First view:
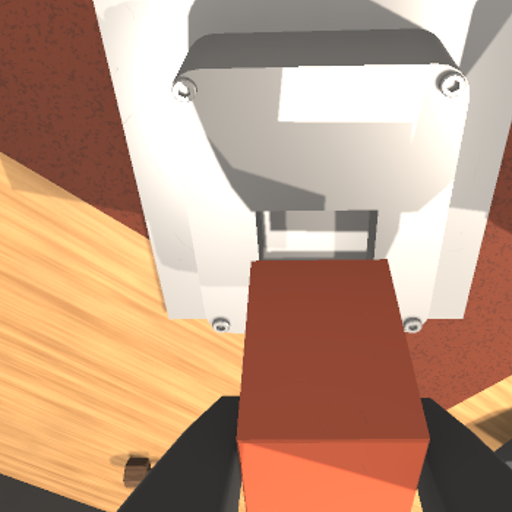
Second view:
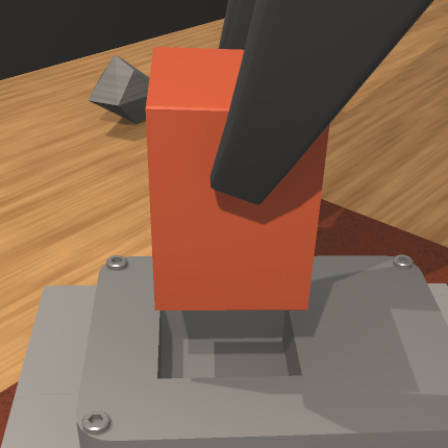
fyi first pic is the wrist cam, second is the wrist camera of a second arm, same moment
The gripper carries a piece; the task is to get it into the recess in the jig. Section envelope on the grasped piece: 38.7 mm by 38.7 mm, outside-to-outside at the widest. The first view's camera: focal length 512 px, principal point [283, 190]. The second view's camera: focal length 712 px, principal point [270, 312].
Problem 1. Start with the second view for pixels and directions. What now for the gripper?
It's lined up and straight, so push it straight in.
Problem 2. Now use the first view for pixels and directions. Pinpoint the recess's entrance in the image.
[316, 256]
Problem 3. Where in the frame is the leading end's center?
[317, 305]
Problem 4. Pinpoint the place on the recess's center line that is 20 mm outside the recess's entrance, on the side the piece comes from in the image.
[317, 300]
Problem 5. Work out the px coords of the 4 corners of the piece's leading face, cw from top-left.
[252, 260], [385, 259], [374, 345], [259, 346]
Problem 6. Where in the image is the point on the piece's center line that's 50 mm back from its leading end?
[328, 473]
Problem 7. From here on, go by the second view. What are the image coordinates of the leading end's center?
[229, 268]
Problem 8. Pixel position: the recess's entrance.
[226, 332]
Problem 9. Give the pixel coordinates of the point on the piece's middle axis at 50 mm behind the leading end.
[234, 90]
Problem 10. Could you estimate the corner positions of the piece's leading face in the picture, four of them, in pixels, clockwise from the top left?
[161, 231], [289, 232], [305, 310], [156, 310]
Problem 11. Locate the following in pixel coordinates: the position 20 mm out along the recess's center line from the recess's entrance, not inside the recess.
[228, 275]
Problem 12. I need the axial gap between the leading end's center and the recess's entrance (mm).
22 mm
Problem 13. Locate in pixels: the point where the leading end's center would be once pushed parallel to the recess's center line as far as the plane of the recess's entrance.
[226, 332]
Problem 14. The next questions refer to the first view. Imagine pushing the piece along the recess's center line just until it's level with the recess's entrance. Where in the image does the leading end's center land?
[316, 256]
